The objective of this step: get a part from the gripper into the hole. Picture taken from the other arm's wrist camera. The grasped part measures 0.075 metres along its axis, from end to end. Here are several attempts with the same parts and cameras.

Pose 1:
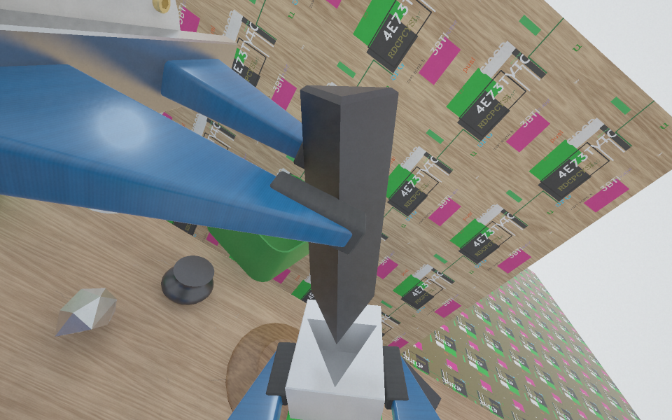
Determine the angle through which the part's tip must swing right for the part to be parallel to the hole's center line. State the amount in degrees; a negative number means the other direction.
0
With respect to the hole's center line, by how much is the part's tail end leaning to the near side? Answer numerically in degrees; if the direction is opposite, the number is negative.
0
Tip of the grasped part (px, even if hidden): (340, 310)

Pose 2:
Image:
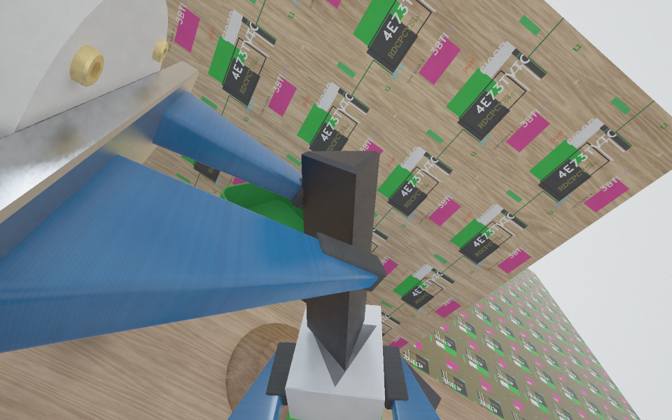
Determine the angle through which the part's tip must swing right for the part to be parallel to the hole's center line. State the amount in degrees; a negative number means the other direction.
1
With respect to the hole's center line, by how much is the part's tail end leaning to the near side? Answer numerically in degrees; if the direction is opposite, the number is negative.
-6
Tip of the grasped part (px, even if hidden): (338, 339)

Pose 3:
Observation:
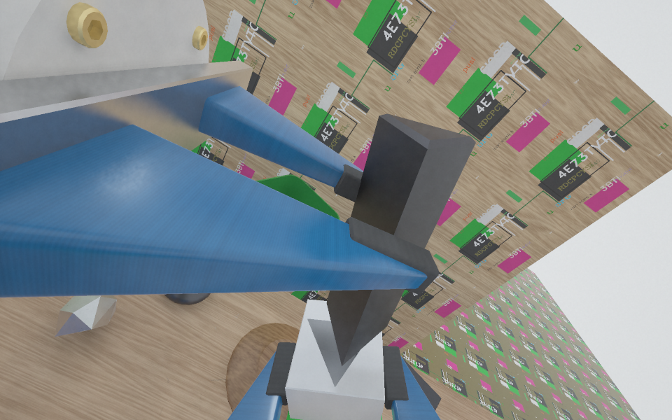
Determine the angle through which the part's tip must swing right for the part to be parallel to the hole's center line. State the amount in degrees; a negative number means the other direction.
11
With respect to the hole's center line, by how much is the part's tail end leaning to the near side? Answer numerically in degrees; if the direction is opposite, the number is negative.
-1
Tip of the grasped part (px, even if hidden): (351, 331)

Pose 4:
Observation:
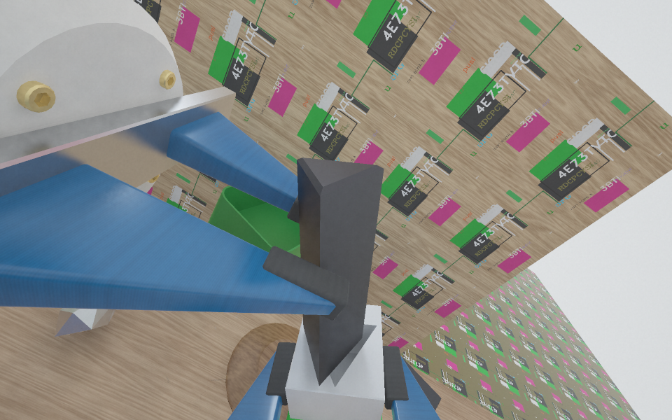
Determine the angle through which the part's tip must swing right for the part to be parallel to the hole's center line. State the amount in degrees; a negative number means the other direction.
1
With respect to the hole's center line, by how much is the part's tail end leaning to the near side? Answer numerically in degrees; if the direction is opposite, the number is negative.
-2
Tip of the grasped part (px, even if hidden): (328, 350)

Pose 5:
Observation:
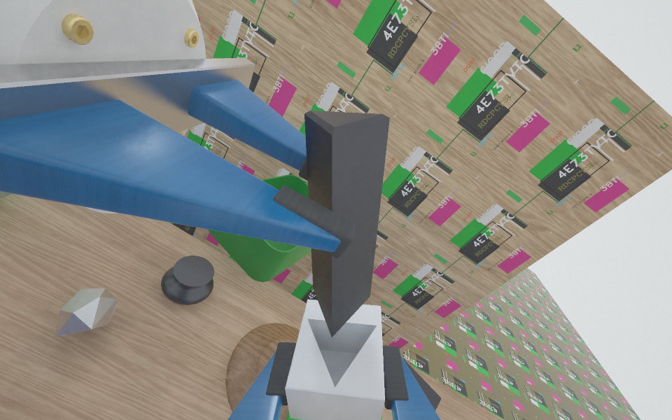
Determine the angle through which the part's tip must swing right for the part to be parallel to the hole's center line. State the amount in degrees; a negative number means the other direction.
0
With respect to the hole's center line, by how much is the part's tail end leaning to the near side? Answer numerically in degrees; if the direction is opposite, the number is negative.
0
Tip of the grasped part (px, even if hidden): (338, 307)

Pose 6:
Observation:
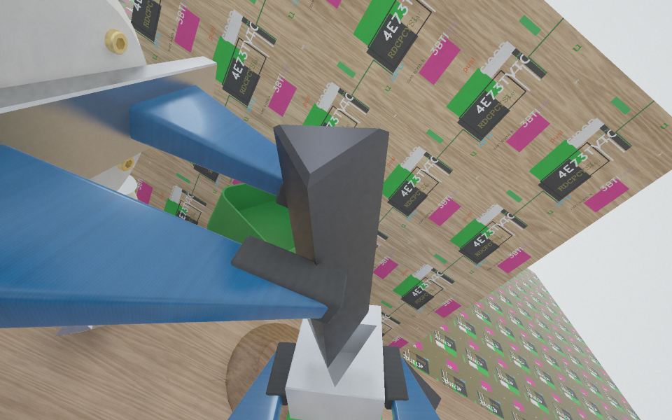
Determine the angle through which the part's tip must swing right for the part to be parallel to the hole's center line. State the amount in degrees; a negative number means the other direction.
-2
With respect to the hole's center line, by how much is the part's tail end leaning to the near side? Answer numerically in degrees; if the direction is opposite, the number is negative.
10
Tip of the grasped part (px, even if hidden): (333, 327)

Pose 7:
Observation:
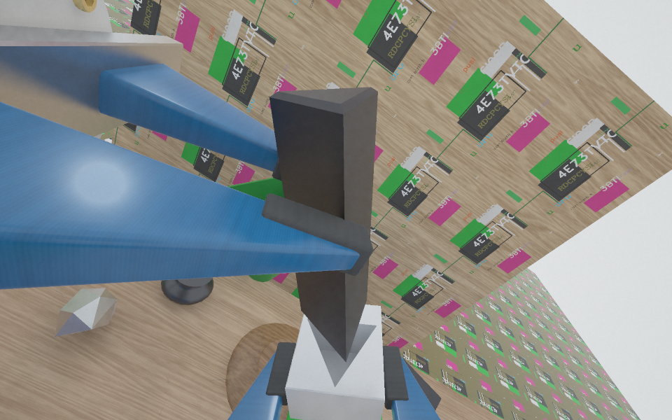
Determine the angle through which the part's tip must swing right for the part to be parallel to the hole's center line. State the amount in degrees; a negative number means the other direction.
-2
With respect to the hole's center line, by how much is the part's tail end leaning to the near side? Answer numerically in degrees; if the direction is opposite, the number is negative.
1
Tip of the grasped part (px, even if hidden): (337, 323)

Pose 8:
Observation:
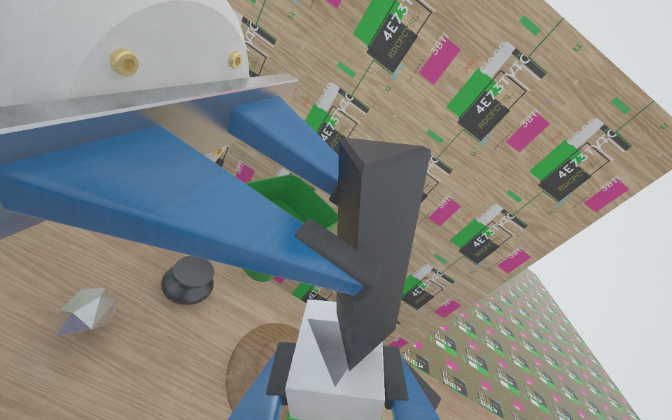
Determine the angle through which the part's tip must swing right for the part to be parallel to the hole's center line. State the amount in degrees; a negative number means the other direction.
0
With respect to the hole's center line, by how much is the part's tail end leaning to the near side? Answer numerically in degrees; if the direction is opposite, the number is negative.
0
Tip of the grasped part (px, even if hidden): (360, 337)
